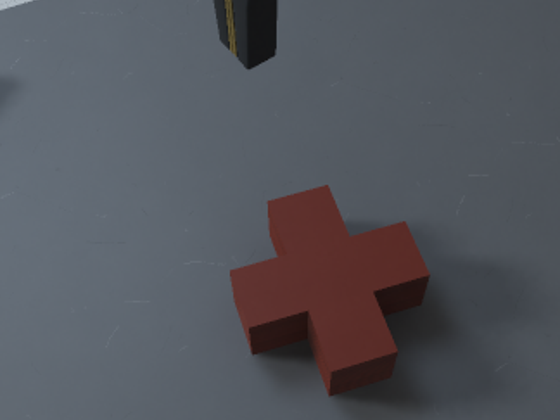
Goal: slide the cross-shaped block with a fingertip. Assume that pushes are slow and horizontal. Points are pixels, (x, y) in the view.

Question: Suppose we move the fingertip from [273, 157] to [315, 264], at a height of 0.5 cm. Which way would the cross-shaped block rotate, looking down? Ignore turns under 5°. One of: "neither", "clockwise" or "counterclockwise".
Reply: neither
